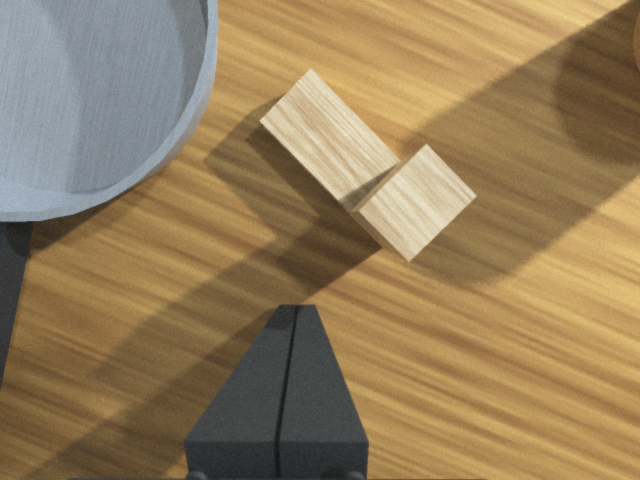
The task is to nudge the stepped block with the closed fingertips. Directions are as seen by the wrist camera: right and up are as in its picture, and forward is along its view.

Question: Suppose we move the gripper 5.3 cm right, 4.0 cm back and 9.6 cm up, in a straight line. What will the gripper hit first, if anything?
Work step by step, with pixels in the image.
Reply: Path of the gripper's tip: [297, 312] to [449, 44]
Height above the table: 0.6 cm to 3.9 cm
After 4.2 cm, a finger hits the stepped block at [389, 239].
Answer: The stepped block
